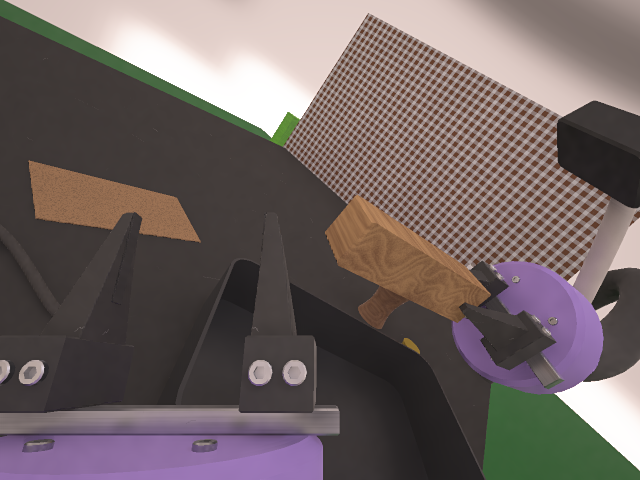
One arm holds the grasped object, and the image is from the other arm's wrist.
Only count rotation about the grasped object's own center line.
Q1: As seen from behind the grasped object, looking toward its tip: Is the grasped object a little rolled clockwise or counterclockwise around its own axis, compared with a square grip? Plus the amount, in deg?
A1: Clockwise, 4°
